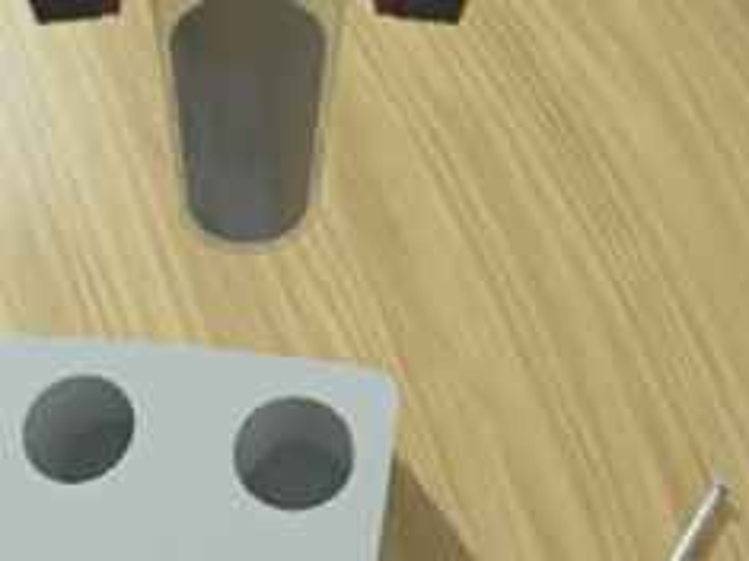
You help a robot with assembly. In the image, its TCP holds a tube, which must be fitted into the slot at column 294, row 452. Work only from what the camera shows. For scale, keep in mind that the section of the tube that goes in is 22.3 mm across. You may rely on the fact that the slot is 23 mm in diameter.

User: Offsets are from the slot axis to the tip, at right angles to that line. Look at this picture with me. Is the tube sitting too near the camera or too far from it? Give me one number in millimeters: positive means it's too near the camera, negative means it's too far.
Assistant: -31 mm

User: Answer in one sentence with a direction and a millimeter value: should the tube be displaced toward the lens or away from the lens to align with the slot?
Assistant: It should be displaced 31 mm toward the lens.

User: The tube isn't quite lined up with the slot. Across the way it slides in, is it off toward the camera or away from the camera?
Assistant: away

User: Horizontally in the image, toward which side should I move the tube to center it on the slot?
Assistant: The right.

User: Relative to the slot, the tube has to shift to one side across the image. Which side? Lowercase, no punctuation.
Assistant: right

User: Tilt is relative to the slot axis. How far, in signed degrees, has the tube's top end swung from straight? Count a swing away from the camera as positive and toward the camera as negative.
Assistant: +2°

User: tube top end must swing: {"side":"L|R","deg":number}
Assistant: {"side":"L","deg":5}
